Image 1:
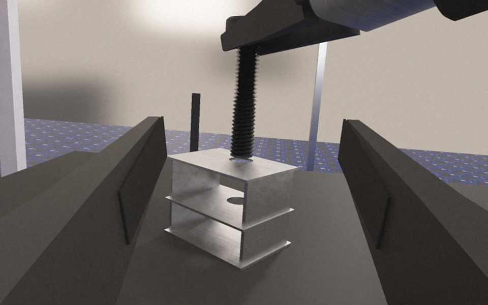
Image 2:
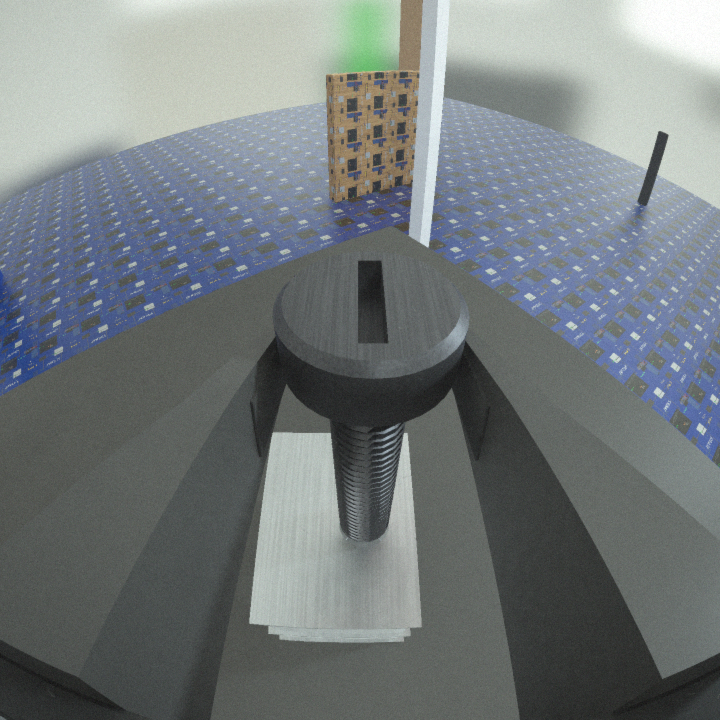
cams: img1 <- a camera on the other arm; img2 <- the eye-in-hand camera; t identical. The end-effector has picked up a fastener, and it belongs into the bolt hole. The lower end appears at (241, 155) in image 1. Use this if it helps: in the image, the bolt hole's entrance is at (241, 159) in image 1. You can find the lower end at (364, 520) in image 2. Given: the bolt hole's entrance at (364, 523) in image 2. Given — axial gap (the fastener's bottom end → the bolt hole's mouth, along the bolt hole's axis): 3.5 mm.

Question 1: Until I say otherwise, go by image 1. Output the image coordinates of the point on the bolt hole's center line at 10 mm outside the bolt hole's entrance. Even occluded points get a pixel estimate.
(241, 148)

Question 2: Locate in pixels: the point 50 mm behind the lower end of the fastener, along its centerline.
(245, 95)

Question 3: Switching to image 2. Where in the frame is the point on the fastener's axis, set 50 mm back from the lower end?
(366, 458)

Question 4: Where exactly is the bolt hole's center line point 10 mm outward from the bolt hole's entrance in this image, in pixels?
(364, 514)

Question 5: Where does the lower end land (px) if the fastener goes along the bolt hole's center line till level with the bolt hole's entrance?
(364, 523)

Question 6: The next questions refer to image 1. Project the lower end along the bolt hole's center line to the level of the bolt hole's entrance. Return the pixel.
(241, 159)
